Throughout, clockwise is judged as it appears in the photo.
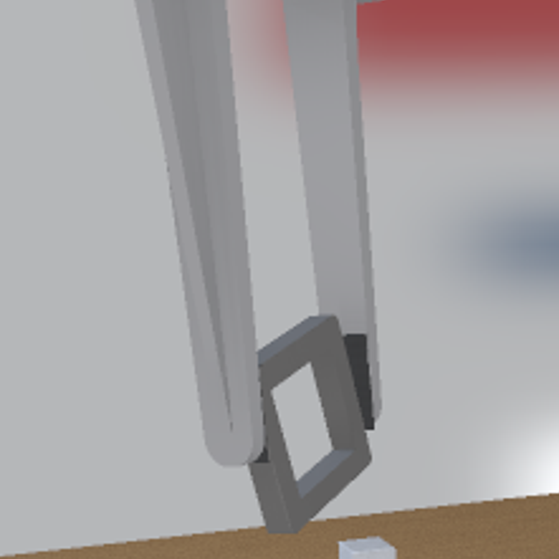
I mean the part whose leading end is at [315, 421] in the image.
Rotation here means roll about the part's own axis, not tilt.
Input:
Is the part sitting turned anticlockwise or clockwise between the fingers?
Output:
anticlockwise

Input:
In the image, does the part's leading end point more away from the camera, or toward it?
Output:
toward

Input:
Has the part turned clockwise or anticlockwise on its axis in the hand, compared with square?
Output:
anticlockwise
